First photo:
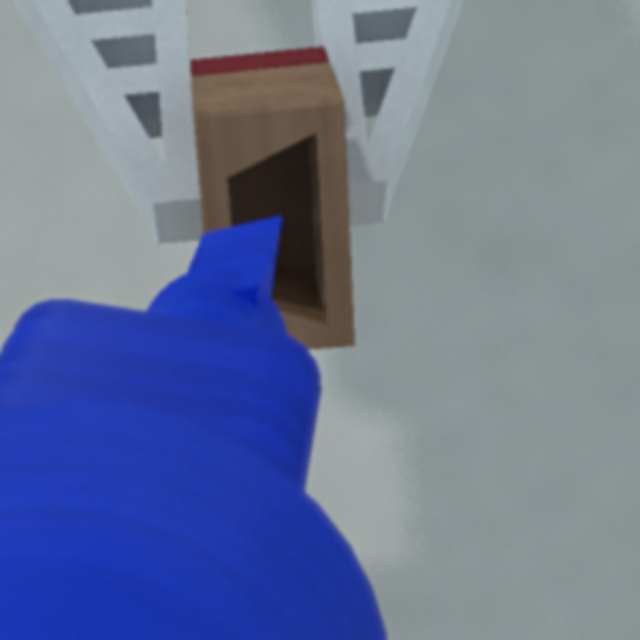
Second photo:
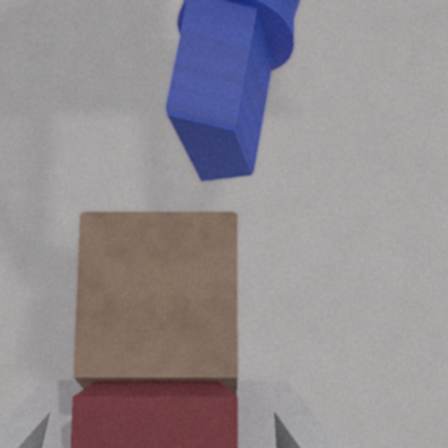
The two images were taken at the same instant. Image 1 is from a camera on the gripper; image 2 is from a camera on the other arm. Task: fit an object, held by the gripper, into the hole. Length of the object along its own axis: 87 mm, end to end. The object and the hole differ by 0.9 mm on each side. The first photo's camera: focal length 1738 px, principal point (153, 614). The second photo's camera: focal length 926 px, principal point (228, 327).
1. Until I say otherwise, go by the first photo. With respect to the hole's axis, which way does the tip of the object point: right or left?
Right
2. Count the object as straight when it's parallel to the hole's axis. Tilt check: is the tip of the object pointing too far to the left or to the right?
right
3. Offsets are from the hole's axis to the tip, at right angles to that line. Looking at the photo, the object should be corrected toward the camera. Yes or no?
Yes
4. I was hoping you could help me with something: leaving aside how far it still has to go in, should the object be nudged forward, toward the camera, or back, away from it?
forward
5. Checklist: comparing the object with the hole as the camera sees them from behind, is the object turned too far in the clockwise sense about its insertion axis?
Yes
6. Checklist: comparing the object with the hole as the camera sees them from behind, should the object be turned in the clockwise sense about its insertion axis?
No
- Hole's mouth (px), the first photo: (277, 235)
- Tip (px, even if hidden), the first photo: (233, 293)
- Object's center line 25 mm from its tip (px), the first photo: (192, 412)
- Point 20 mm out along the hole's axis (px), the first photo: (290, 308)
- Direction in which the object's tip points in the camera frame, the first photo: [0.17, -0.53, 0.83]
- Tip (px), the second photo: (214, 152)
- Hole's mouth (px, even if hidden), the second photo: (167, 252)
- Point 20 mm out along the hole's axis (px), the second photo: (170, 73)
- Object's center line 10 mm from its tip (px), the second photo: (229, 69)
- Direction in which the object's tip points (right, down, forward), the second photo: [-0.16, 0.95, -0.26]
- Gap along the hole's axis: 11 mm
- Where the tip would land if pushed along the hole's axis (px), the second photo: (213, 256)
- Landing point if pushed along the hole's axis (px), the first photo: (229, 252)
